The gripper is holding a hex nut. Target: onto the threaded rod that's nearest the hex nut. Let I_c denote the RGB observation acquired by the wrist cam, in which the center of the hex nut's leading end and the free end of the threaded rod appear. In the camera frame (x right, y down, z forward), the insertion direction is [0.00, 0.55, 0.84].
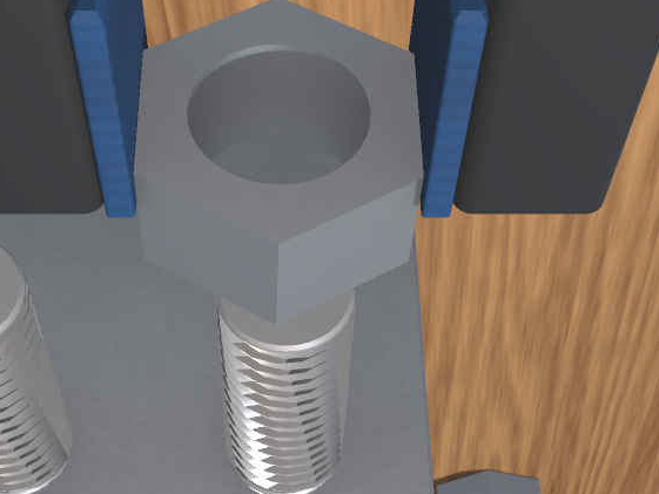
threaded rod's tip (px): (285, 289)
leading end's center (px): (276, 201)
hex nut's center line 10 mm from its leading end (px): (278, 113)
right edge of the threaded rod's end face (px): (354, 290)
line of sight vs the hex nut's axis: 37°
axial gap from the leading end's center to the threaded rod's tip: 12.1 mm
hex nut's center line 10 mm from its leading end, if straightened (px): (276, 112)
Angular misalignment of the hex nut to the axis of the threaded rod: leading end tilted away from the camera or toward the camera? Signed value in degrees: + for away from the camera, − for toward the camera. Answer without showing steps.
1
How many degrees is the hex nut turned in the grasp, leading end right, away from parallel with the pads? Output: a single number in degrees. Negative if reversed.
-1
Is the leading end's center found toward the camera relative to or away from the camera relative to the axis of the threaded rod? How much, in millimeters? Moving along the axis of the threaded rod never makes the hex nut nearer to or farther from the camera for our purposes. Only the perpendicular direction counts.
0.0 mm
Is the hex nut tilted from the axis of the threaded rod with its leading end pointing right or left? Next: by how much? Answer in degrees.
1° left
